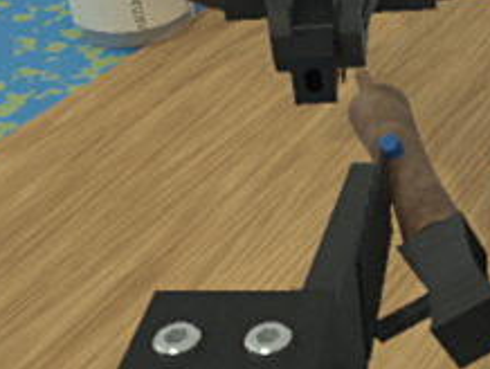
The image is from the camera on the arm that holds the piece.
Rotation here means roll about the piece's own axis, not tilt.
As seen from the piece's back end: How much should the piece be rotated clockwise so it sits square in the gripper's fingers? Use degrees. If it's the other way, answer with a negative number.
20
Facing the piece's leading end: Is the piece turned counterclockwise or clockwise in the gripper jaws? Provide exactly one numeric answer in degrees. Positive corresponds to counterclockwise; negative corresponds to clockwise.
-20
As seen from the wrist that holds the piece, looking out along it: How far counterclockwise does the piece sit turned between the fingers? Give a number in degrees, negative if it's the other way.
20
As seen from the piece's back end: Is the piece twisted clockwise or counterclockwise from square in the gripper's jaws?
Counterclockwise
